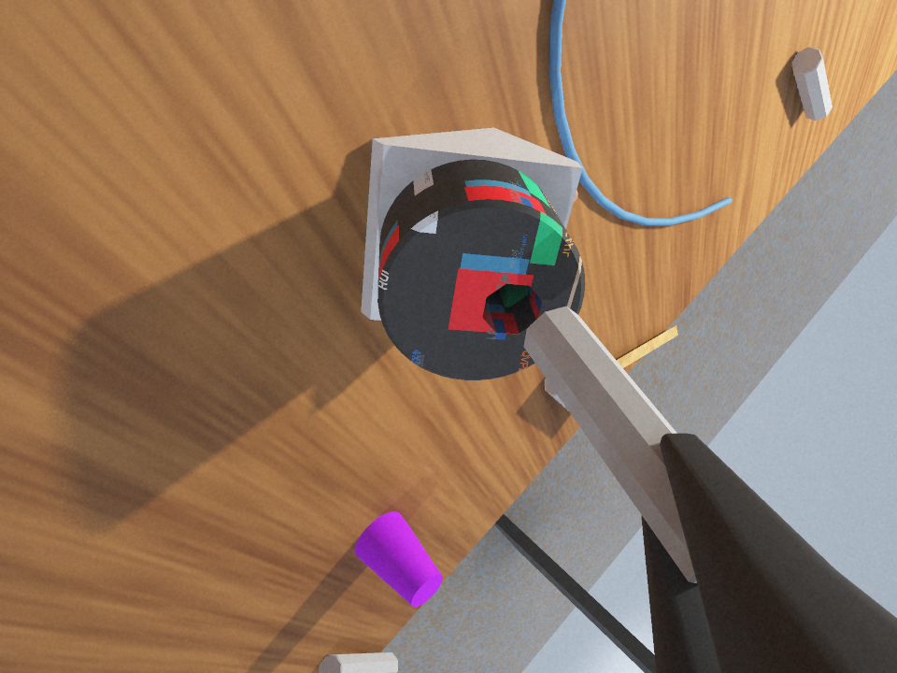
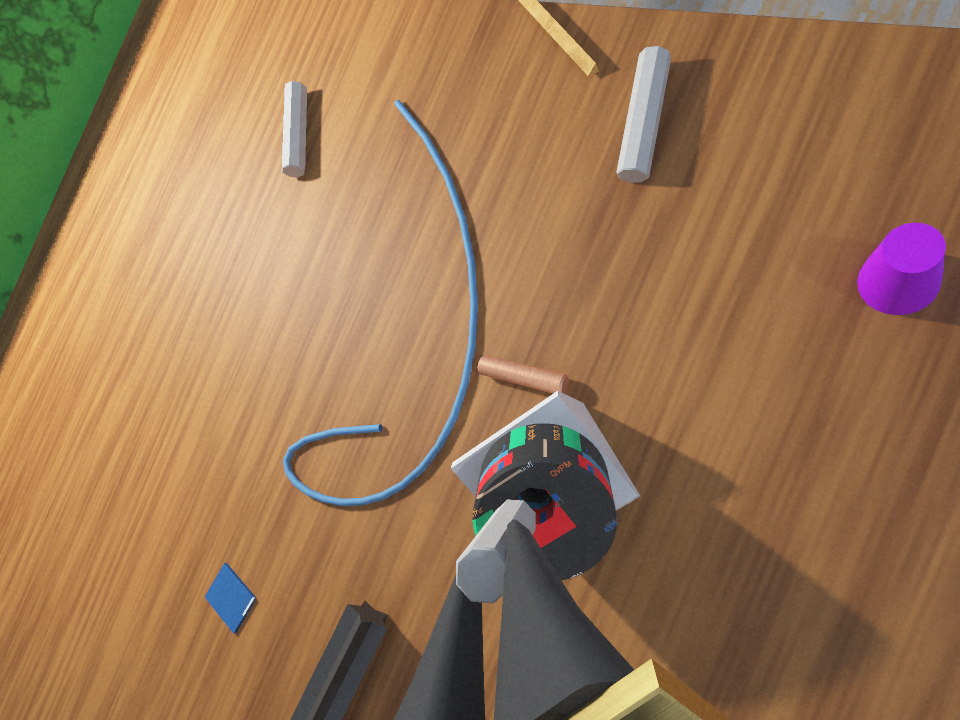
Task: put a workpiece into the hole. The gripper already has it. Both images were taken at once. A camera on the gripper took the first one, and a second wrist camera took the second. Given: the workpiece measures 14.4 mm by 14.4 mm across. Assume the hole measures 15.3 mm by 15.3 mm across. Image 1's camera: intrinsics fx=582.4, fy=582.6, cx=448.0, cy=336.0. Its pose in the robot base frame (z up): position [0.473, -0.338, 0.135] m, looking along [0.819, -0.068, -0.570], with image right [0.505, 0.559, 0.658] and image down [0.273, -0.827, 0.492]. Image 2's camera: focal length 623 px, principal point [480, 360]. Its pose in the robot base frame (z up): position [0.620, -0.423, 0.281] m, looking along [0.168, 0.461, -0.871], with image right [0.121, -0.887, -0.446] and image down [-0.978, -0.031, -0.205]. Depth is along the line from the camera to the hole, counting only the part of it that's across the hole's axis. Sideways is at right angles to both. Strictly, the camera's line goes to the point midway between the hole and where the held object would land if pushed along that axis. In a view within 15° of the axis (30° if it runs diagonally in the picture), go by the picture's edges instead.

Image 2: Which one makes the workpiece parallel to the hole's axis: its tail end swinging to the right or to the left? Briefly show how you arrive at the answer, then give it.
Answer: Tip at [515, 519]
50 mm back along its center line: [491, 560]
If it were straight, that would be at [508, 618]
The difference has a component of 19.6 px to the left
At about 3.55 px/mm, that's 19.6 / 3.55 = 5.5 mm
Its tail end leans asin(5.5 / 50) = 6° that way, so its tip points to the right
Final answer: Right
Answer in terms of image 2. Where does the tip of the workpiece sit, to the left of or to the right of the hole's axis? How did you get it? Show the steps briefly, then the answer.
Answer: Tip at [515, 519], hole at [534, 506]
Gap along the axis ≈ 14.1 mm
Pushed straight in, it lands at [516, 499]
Its miss has a component of 17.8 px to the left
Scale that way ≈ 2.64 px/mm
Offset = 17.8 / 2.64 = 6.7 mm
Final answer: Left
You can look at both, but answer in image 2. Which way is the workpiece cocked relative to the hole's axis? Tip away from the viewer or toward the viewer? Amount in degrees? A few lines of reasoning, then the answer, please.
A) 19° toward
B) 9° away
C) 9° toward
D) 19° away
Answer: Tip at [515, 519]
50 mm back along its center line: [491, 560]
If it were straight, that would be at [508, 618]
The difference has a component of 49.0 px toward the viewer
At about 2.95 px/mm, that's 49.0 / 2.95 = 16.6 mm
Its tail end leans asin(16.6 / 50) = 19° that way, so its tip points away from the viewer
Final answer: D
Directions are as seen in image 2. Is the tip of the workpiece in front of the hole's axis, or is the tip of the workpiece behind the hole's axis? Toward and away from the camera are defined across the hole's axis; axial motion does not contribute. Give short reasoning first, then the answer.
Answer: Image 2: tip at [515, 519], hole at [534, 506]
Image 1: tip at [549, 329], hole at [512, 309]
Let g be the gap along the axis, d the offset away from image 2's camera, and s the offset to the right in image 2
s ≈ -6.8 mm
In image 2 it looks 5.0 mm out along the axis: 0.52 g + 0.85 d + 0.02 s = 5.0
In image 1 it looks 7.5 mm out along the axis: 0.55 g - 0.76 d + 0.34 s = 7.5
Solving: g = 14.2 mm, d = -2.6 mm
Final answer: In front
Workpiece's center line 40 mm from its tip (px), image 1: [647, 457]
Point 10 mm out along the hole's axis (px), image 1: [519, 330]
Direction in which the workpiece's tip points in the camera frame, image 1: [-0.38, -0.65, 0.65]
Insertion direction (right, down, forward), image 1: [-0.08, -0.56, 0.82]
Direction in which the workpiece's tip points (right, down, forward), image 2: [0.19, 0.02, 0.98]
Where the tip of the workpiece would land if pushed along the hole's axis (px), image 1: [537, 300]
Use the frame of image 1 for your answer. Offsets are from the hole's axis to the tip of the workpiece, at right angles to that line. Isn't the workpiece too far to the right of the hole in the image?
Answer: Yes
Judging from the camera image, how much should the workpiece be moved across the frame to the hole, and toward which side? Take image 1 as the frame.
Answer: 7.3 mm toward the left
